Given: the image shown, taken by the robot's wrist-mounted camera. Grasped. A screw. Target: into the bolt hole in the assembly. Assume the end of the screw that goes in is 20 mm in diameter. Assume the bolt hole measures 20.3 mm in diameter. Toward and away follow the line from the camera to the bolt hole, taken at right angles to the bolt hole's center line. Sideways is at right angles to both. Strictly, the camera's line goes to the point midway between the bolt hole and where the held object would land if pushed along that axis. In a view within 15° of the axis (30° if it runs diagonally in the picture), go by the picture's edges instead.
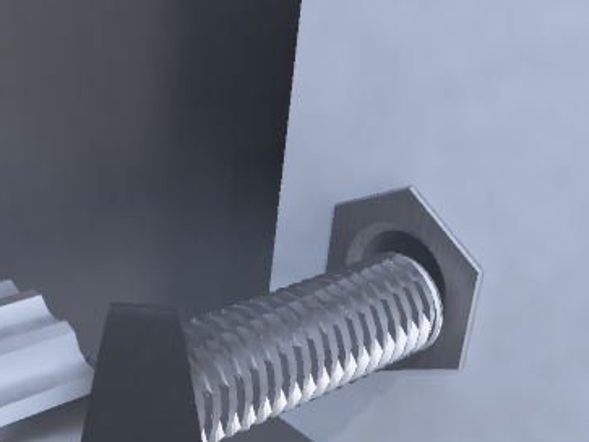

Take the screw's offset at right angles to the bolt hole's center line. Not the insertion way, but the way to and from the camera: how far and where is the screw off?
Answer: 2 mm too close to the camera

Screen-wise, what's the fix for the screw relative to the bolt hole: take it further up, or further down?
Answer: Take it further up on the screen.

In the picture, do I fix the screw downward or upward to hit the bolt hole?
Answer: Fix it upward in the picture.
